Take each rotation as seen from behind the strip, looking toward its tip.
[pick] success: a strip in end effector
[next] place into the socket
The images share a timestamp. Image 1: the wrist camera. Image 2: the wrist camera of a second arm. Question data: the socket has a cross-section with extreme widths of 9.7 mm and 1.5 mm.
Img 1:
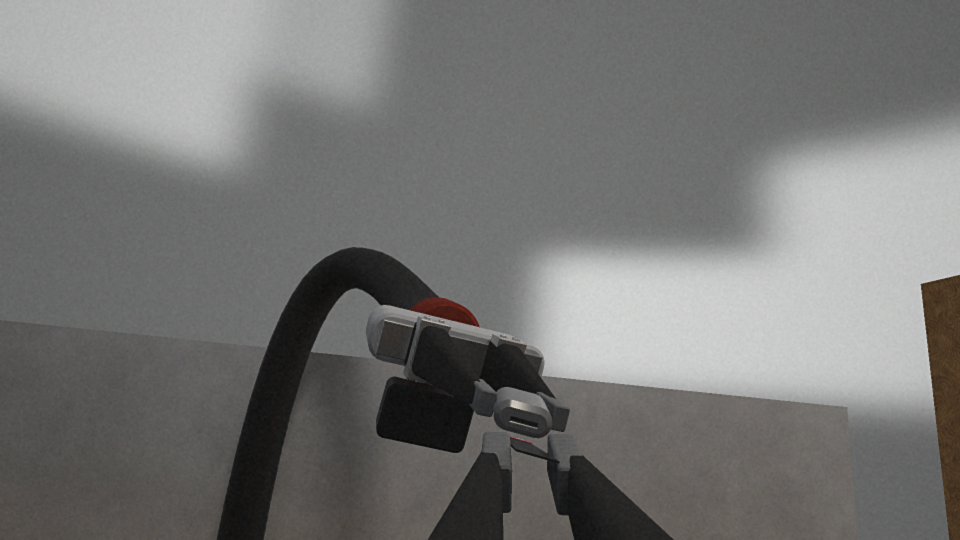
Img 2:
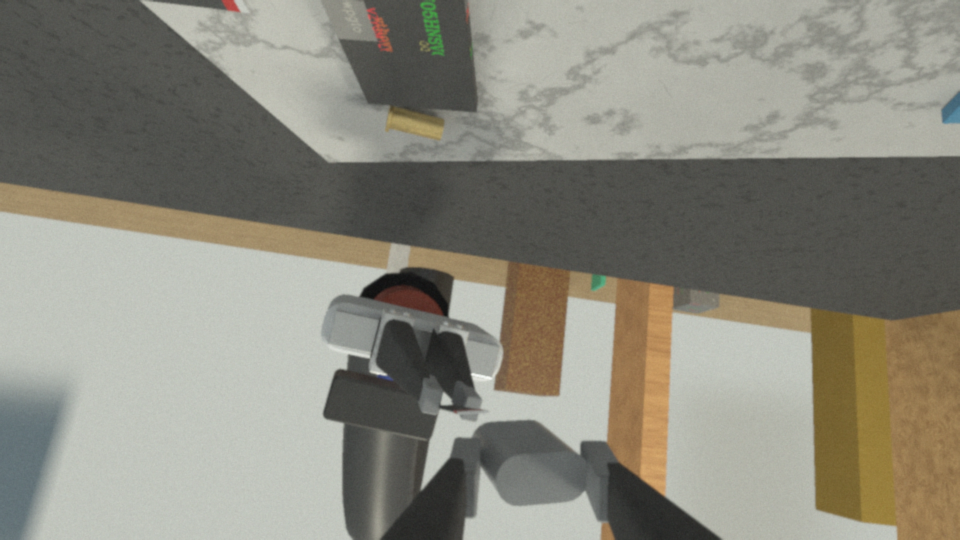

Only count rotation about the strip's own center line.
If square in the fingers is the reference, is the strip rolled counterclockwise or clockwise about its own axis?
Clockwise

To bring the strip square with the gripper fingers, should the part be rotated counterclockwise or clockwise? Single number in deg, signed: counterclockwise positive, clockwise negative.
14
